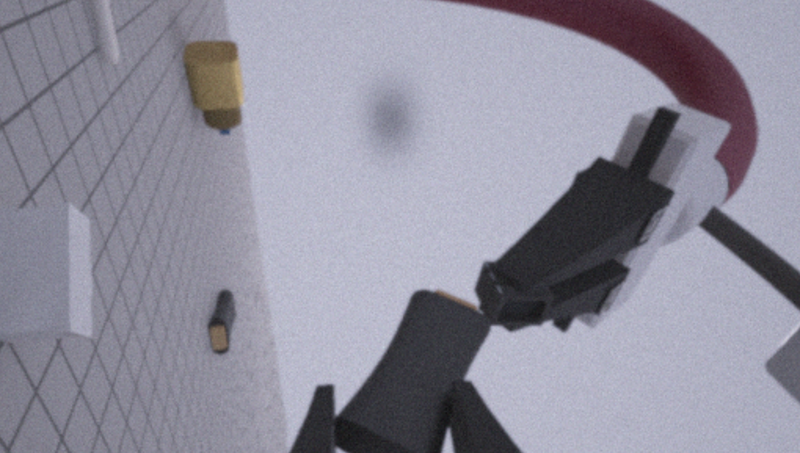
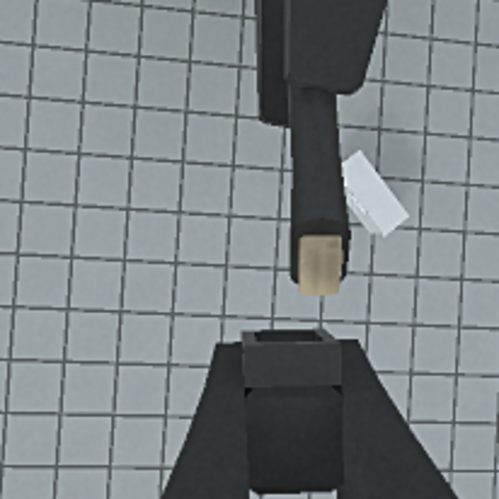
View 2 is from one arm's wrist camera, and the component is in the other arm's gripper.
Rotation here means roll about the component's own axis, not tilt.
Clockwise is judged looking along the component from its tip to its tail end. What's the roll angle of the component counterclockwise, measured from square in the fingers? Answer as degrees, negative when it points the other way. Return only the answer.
13
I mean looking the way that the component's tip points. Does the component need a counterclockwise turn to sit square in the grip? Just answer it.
yes
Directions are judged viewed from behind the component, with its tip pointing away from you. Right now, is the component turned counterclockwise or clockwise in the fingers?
clockwise
